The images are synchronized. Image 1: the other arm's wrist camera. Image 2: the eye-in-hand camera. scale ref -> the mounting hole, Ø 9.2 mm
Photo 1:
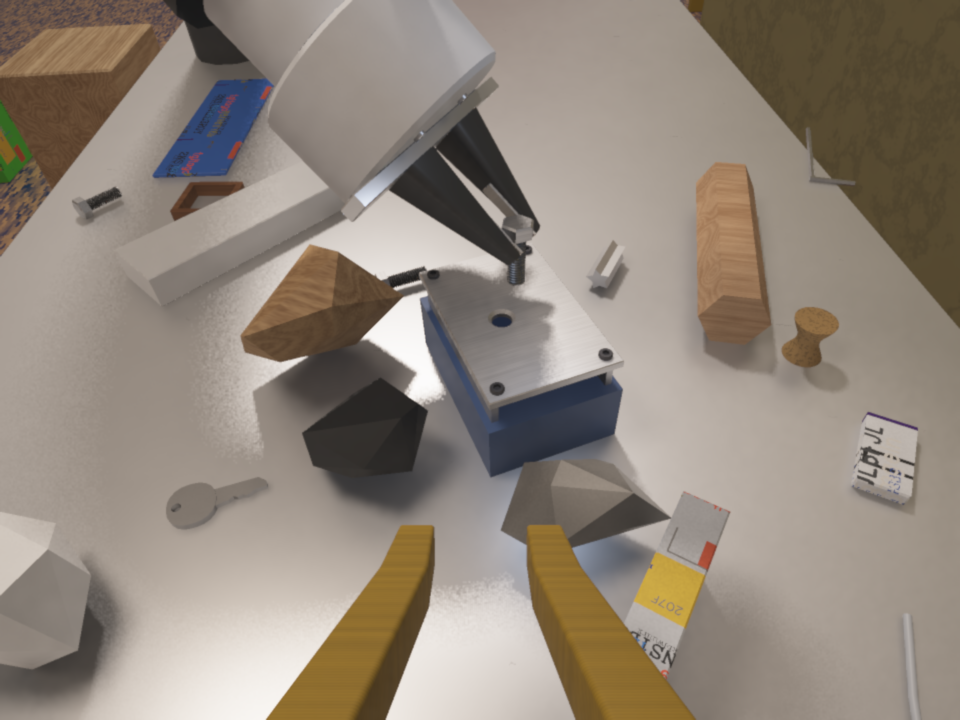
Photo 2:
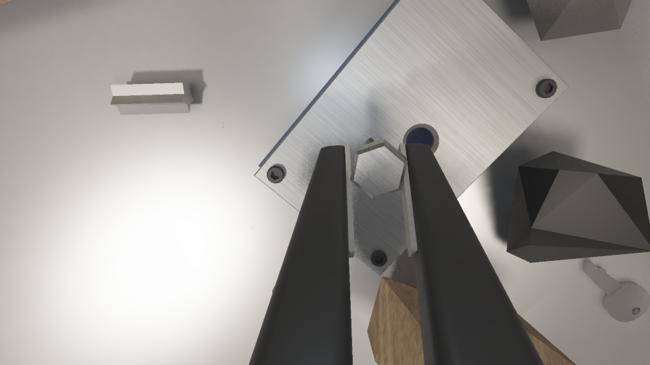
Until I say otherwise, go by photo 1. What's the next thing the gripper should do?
Swing the held bolt's back end 4° toward the viewer, pivoting on its tip. Move the held bolt 6 mm to the left and 15 mm toward the viewer. Then guide it straight in.
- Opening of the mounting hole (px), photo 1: (501, 318)
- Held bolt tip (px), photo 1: (515, 281)
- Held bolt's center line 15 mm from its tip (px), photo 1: (516, 251)
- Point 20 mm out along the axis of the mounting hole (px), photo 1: (501, 281)
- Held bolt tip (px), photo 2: (374, 149)
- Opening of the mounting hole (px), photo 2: (420, 141)
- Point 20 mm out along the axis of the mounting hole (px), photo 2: (436, 152)
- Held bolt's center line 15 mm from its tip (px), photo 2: (376, 159)
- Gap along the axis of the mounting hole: 8 mm
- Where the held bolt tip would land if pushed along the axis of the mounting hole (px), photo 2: (372, 144)
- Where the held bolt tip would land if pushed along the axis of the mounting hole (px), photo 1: (515, 295)

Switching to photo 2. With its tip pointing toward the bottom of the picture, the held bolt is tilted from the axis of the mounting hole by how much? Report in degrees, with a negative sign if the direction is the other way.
-1
